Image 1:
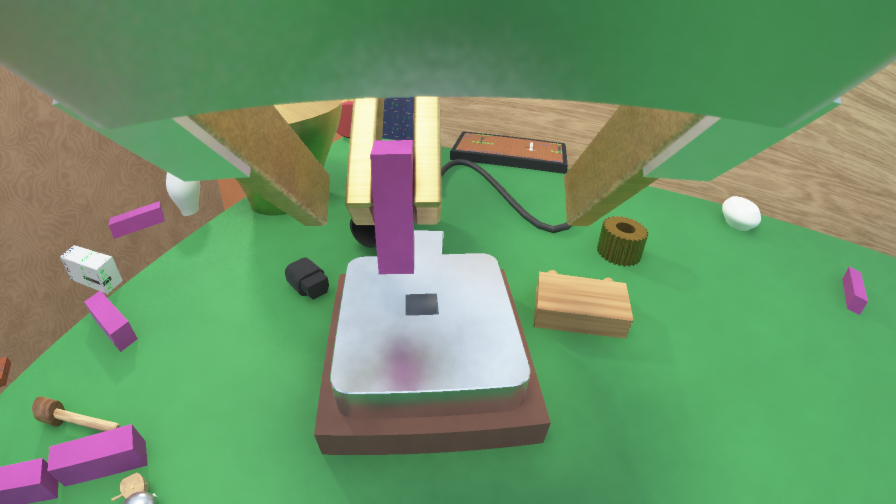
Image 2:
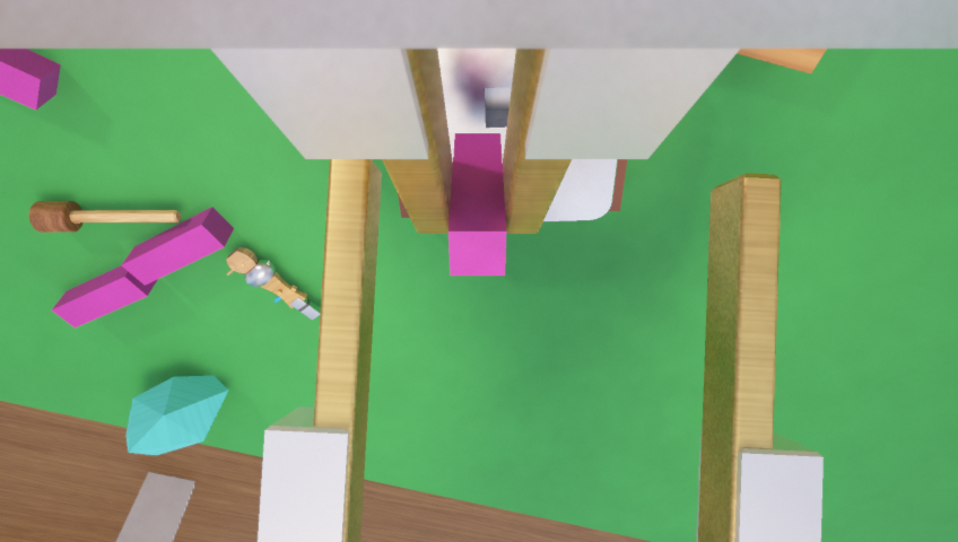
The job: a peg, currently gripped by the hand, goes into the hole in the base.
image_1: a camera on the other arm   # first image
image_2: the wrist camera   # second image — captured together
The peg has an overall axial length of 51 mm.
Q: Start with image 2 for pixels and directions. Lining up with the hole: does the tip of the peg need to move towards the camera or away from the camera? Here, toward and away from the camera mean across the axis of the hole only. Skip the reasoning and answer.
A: towards
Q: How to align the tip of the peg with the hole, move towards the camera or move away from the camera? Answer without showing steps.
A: towards
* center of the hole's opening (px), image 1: (421, 304)
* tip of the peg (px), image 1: (397, 263)
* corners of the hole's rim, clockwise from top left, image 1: (405, 294), (436, 293), (439, 314), (405, 315)
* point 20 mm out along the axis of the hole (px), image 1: (421, 269)
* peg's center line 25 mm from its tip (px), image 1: (394, 211)
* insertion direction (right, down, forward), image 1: [-0.02, 0.83, 0.56]
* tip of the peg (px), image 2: (477, 153)
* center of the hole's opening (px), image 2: (506, 107)
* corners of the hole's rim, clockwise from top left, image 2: (484, 88), (527, 86), (527, 126), (485, 128)
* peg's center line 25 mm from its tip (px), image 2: (477, 196)
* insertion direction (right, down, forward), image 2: [0.00, -0.65, 0.76]
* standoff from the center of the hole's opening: 2.57 cm
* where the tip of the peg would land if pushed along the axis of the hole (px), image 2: (477, 117)
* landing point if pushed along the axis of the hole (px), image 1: (399, 309)
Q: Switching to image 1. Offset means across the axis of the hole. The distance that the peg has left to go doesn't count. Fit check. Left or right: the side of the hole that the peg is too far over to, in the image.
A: Left
